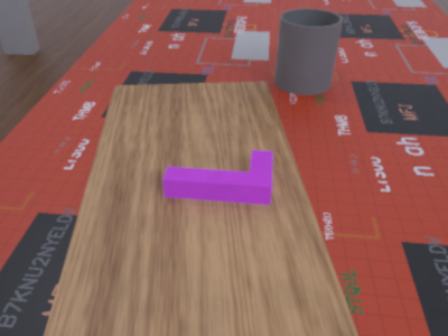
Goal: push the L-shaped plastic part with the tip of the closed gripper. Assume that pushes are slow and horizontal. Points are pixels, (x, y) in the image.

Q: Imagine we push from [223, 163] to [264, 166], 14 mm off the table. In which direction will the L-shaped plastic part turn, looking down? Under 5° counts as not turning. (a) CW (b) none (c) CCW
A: a

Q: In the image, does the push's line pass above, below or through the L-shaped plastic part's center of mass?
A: Above it

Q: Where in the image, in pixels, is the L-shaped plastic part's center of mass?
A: [230, 181]

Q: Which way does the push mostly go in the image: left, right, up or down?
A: right
